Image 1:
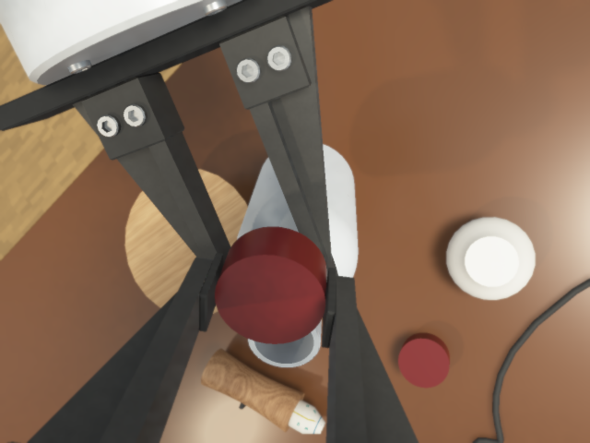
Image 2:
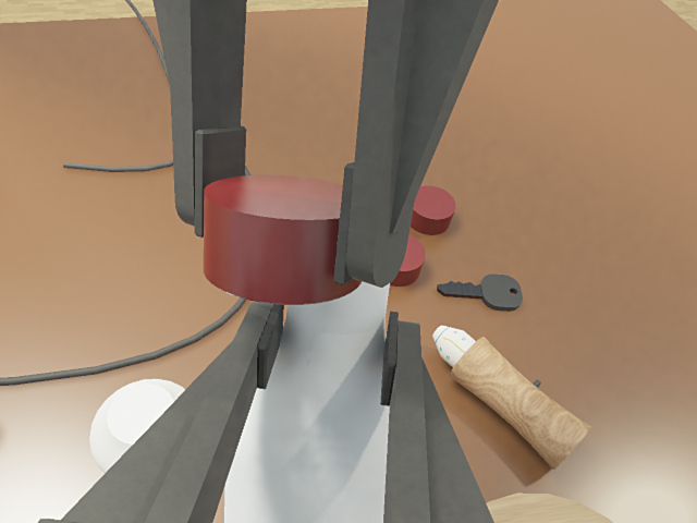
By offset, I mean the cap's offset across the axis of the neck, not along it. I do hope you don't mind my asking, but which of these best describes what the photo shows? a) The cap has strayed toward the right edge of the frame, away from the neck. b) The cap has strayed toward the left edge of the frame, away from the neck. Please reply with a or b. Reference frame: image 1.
b
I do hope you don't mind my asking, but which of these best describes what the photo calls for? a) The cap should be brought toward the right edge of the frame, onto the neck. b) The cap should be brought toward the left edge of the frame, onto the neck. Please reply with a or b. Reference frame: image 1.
a
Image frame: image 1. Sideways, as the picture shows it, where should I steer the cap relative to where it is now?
Further right
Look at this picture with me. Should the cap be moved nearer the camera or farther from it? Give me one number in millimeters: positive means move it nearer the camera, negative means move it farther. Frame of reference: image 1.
-23.8 mm
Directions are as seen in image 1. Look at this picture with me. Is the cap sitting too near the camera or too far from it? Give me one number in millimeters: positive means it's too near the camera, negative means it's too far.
+23.8 mm
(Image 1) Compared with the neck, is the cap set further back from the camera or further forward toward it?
Further forward
